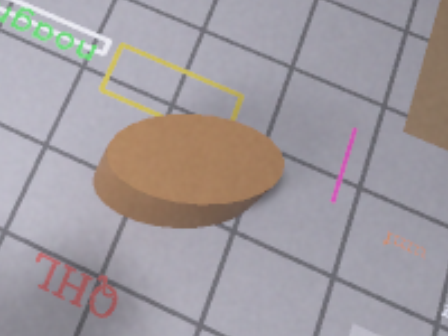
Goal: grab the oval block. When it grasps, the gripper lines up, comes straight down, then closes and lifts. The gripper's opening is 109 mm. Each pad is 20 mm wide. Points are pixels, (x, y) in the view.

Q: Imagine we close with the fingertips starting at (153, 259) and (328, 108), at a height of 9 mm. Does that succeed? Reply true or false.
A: false
